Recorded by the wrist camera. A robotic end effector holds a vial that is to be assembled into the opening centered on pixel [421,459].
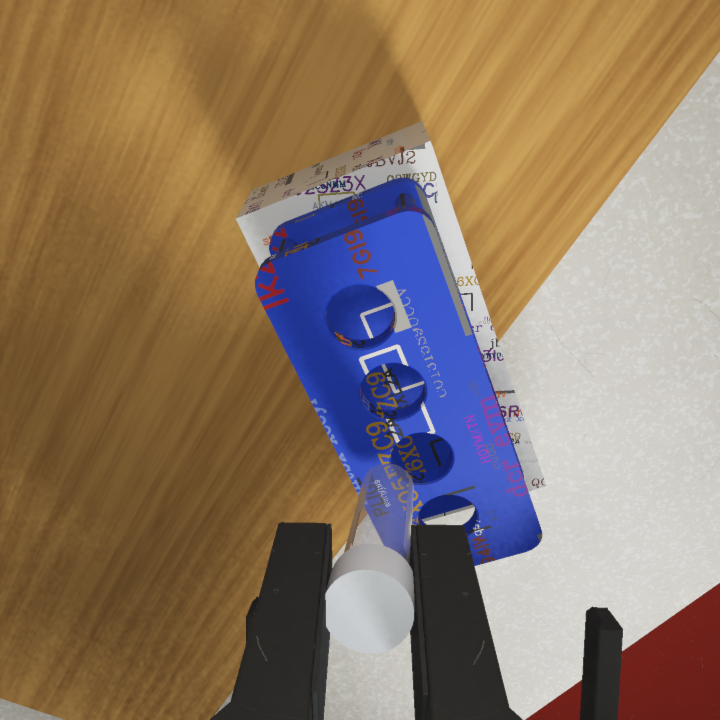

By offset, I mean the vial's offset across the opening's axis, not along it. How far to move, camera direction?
2.9 mm toward the camera.

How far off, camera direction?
2.9 mm too far from the camera.

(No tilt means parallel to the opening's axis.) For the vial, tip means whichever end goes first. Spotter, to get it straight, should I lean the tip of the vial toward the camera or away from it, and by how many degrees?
Toward the camera, 18°

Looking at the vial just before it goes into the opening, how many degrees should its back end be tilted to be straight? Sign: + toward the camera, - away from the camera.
-18°

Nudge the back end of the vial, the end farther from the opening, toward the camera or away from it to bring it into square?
Away from it

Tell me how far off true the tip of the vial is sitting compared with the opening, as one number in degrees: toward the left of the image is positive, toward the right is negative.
-4°

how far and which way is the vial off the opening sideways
9.5 mm left

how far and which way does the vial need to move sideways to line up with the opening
9.5 mm right
